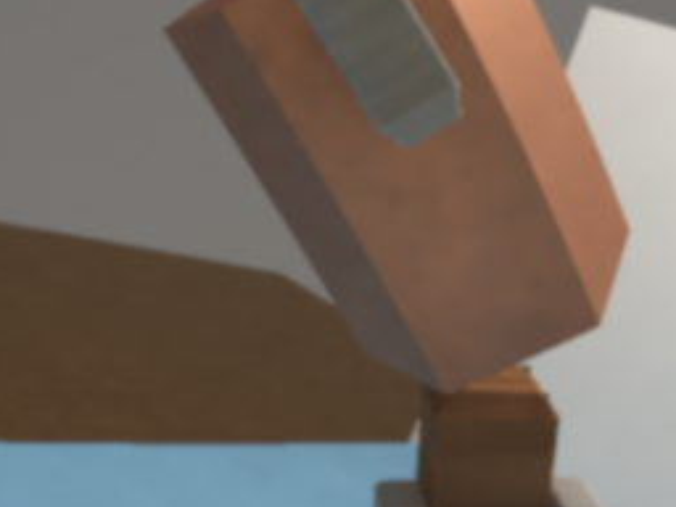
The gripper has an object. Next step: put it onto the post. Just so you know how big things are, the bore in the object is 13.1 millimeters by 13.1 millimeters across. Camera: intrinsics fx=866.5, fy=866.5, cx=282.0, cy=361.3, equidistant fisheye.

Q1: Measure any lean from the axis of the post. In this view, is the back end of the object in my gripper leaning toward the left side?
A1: Yes
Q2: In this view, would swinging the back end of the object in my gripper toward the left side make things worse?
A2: Yes
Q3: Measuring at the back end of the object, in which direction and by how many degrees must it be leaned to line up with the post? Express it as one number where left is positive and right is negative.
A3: -25.8°
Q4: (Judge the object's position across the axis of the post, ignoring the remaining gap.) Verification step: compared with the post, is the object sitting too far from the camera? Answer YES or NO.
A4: NO
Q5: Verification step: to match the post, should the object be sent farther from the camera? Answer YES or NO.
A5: YES
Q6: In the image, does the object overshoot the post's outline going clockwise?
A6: Yes.
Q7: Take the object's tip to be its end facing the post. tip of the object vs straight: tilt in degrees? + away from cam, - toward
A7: +21.0°
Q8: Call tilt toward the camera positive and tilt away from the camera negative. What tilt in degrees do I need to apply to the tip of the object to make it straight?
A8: +21.0°
